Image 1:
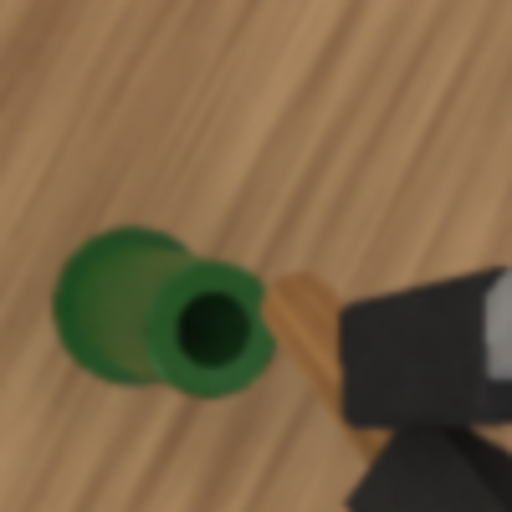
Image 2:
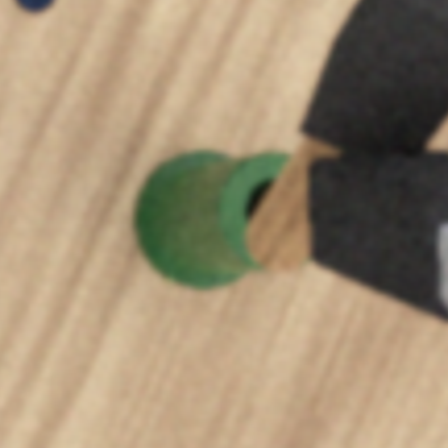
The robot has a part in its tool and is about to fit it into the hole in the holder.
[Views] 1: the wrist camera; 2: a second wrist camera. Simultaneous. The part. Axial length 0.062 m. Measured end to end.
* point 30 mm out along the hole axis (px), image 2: (369, 201)
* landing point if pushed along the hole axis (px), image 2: (243, 245)
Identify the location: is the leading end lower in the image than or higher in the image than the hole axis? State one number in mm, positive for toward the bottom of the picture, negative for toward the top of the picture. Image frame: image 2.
3
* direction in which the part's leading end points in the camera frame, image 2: [-0.15, 0.51, 0.85]
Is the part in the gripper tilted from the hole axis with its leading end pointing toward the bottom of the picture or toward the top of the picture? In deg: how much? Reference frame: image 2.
19° down
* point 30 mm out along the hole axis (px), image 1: (312, 359)
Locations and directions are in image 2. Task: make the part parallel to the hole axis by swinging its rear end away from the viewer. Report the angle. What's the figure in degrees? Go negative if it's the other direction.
0
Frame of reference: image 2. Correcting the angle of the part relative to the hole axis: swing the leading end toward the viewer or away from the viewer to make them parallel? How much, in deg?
0°
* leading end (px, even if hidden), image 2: (276, 243)
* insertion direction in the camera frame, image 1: [-0.22, -0.09, 0.97]
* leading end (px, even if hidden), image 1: (295, 301)
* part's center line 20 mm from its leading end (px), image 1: (368, 397)
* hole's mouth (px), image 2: (277, 211)
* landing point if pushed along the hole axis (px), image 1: (255, 292)
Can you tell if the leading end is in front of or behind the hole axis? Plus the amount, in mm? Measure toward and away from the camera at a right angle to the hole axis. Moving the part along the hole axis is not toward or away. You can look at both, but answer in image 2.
4 mm in front
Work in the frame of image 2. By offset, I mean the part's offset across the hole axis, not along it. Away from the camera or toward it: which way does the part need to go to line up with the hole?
away
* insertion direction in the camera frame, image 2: [-0.20, 0.20, 0.96]
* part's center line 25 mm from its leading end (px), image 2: (339, 148)
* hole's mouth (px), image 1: (213, 330)
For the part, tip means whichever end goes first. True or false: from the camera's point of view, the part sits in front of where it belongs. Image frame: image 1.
False
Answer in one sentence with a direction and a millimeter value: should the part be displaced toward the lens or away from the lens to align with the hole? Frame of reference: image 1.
It should be displaced 3 mm toward the lens.
